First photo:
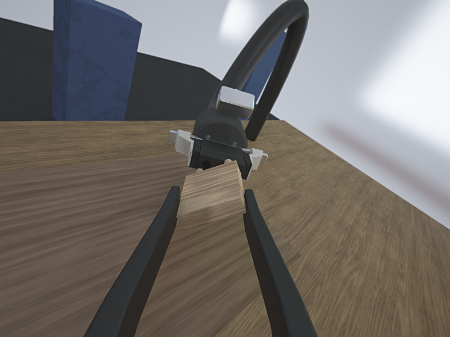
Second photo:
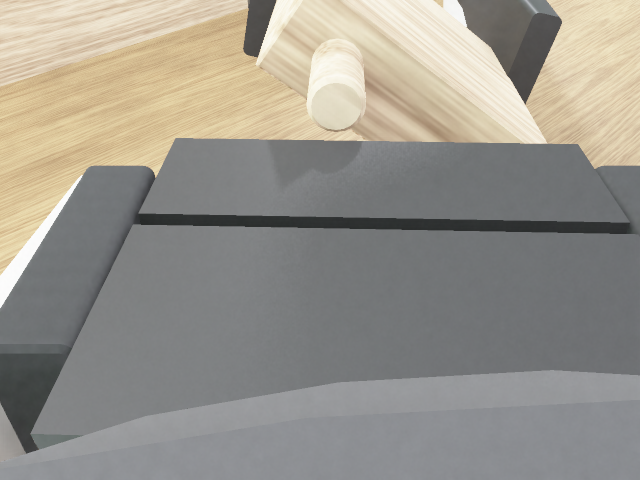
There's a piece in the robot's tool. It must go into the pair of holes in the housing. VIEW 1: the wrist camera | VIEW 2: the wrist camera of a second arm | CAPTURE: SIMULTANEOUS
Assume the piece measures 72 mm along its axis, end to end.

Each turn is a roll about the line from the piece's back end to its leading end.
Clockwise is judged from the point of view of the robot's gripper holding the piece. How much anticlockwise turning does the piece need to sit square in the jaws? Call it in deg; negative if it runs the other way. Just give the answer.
-24

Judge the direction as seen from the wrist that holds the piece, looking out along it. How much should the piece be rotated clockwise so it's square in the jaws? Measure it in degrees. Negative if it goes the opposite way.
24

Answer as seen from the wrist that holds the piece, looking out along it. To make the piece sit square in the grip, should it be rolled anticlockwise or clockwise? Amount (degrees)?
24° clockwise

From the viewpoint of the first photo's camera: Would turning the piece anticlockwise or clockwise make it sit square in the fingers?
Clockwise
